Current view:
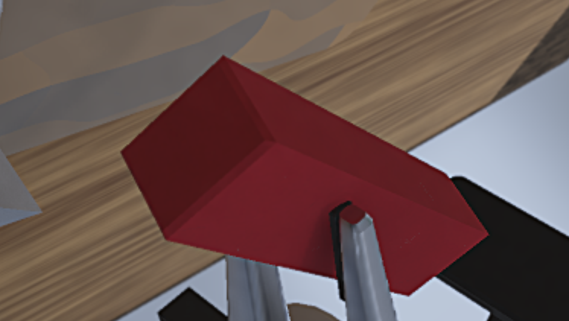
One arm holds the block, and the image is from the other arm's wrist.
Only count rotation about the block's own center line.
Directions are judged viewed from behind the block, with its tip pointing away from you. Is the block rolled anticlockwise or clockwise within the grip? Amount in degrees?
anticlockwise, 23°

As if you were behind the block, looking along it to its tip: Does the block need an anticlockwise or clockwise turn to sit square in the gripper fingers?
clockwise
